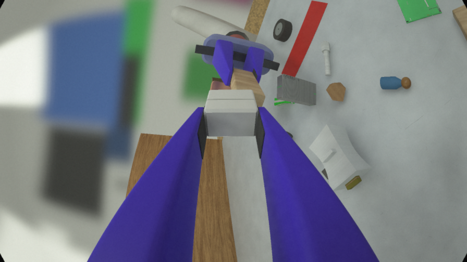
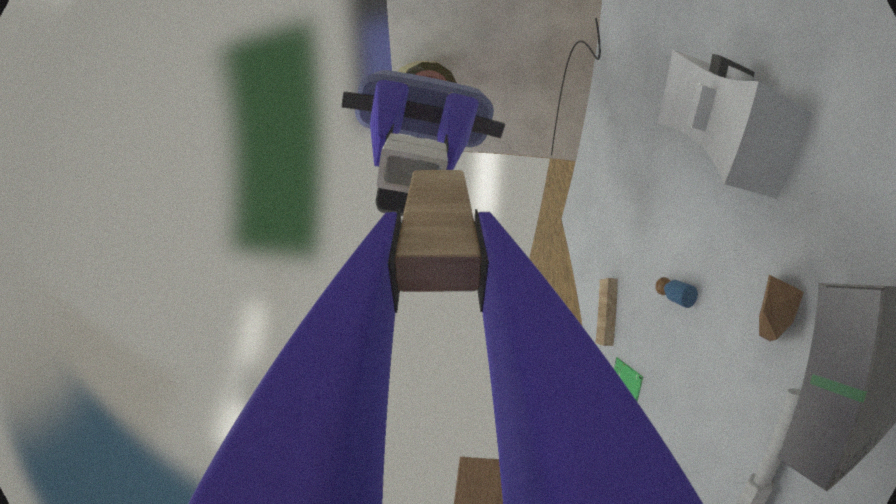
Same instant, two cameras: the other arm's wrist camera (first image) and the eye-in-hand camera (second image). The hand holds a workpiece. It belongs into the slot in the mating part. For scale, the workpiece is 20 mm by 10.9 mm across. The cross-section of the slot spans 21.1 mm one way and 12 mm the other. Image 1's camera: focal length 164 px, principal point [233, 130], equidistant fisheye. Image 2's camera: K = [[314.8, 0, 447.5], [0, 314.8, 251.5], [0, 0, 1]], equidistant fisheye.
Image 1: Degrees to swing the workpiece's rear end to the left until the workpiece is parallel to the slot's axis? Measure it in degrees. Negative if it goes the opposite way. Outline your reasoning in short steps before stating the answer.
Tip at [248, 99]
50 mm back along its center line: [242, 77]
If it were straight, that would be at [243, 75]
The difference has a component of 1.5 px to the left
At about 1.1 px/mm, that's 1.5 / 1.1 = 1.4 mm
Its rear end leans asin(1.4 / 50) = 2° that way, so its tip points to the right
Answer: -2

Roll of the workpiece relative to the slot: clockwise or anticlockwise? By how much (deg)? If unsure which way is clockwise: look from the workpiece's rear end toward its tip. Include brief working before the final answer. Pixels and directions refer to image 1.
Across its tip, its midline runs from [233, 96] to [263, 103]
Matched to the slot, that would run from [233, 100] to [264, 100]
So it's rolled about 13° anticlockwise
Answer: Anticlockwise, 13°

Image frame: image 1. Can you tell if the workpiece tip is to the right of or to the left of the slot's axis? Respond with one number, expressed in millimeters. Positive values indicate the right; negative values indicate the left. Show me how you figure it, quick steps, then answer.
Tip at [248, 99], slot at [231, 102]
Gap along the axis ≈ 2.5 mm
Pushed straight in, it lands at [249, 101]
Its miss has a component of 18.1 px to the right
Scale that way ≈ 1.61 px/mm
Offset = 18.1 / 1.61 = 11.2 mm
Answer: 11.2

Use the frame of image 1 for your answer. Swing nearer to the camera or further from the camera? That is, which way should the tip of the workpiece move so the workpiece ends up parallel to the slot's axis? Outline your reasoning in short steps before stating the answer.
Tip at [248, 99]
50 mm back along its center line: [242, 77]
If it were straight, that would be at [243, 75]
The difference has a component of 2.7 px further from the camera
At about 1.02 px/mm, that's 2.7 / 1.02 = 2.6 mm
Its rear end leans asin(2.6 / 50) = 3° that way, so its tip points nearer to the camera
Answer: Further
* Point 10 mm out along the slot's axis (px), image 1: [231, 95]
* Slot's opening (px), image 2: [411, 173]
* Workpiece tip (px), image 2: [438, 182]
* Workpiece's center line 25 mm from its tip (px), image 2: [438, 210]
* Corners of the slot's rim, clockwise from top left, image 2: [387, 155], [440, 165], [433, 191], [383, 182]
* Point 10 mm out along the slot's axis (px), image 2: [409, 184]
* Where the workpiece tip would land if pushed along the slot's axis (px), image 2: [438, 180]

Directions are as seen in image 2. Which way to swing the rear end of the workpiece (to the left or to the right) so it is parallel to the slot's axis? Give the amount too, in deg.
Right, 1°

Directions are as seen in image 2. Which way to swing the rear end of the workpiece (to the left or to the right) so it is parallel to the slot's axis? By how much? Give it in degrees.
Right, 1°
